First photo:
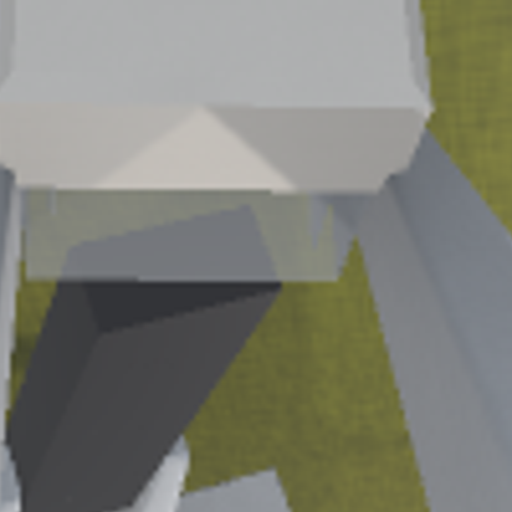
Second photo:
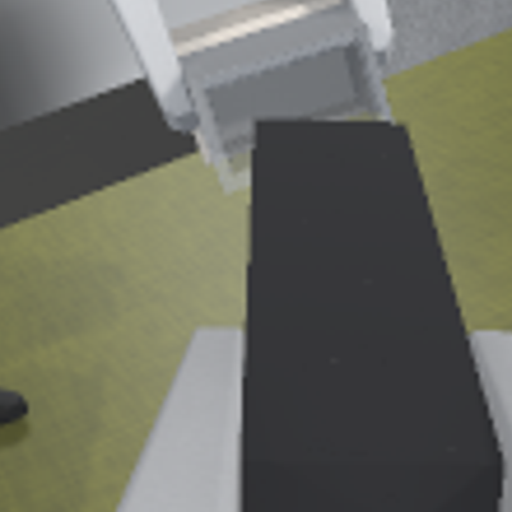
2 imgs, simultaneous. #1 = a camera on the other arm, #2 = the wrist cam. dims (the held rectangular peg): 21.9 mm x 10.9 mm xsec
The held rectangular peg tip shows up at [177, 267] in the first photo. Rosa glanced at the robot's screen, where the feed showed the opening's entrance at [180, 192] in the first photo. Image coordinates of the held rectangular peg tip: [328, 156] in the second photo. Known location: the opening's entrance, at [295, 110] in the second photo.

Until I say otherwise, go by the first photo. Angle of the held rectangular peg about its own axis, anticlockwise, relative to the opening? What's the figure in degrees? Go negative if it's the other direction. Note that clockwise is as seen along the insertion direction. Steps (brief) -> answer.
Across its tip, its midline runs from [84, 289] to [266, 246]
Matched to the opening, that would run from [80, 260] to [272, 273]
So it's rolled about 18° clockwise
Answer: -18
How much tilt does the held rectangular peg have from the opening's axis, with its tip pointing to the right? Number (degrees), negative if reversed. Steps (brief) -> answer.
Tip at [177, 267]
50 mm back along its center line: [104, 408]
If it were straight, that would be at [156, 410]
The difference has a component of 52.1 px to the left
At about 7.1 px/mm, that's 52.1 / 7.1 = 7.3 mm
Its rear end leans asin(7.3 / 50) = 8° that way, so its tip points to the right
Answer: 8
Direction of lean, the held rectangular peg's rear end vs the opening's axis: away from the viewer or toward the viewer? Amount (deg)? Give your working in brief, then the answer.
Tip at [177, 267]
50 mm back along its center line: [104, 408]
If it were straight, that would be at [156, 410]
The difference has a component of 7.1 px toward the viewer
At about 6.88 px/mm, that's 7.1 / 6.88 = 1.0 mm
Its rear end leans asin(1.0 / 50) = 1° that way, so its tip points away from the viewer
Answer: toward, 1°
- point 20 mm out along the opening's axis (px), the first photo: [169, 274]
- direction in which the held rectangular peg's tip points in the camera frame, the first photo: [0.22, -0.49, -0.85]
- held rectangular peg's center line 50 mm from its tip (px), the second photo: [344, 298]
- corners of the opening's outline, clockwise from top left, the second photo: [206, 94], [357, 44], [380, 127], [234, 175]
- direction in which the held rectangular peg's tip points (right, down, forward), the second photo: [-0.06, -0.47, 0.88]
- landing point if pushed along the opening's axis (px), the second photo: [304, 118]
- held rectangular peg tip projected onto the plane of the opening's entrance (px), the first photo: [190, 177]
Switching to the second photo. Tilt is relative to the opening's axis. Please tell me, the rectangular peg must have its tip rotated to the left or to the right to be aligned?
To the left.
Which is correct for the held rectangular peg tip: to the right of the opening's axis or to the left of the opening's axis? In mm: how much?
right, 1.4 mm
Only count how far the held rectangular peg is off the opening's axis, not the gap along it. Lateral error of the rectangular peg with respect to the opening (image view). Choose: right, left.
Right
